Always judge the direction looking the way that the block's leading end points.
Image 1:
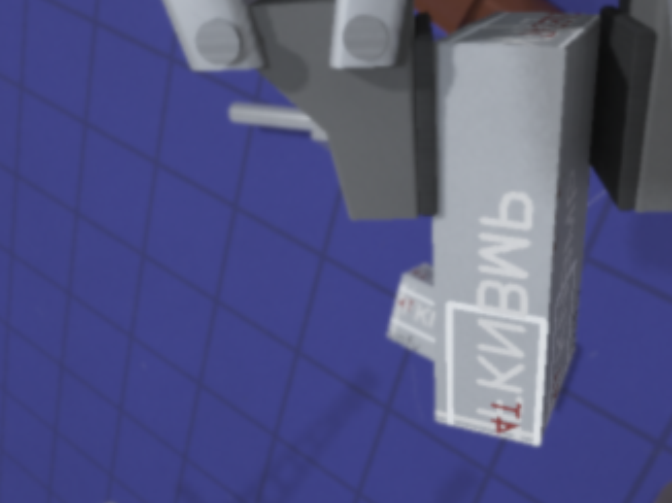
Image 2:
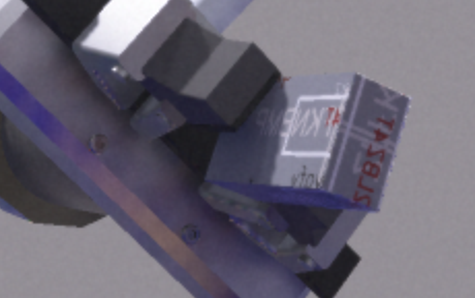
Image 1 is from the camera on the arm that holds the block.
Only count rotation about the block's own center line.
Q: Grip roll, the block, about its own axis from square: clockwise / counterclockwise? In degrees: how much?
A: clockwise, 22°
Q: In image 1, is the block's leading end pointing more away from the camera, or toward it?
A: away
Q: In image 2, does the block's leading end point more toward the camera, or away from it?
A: toward
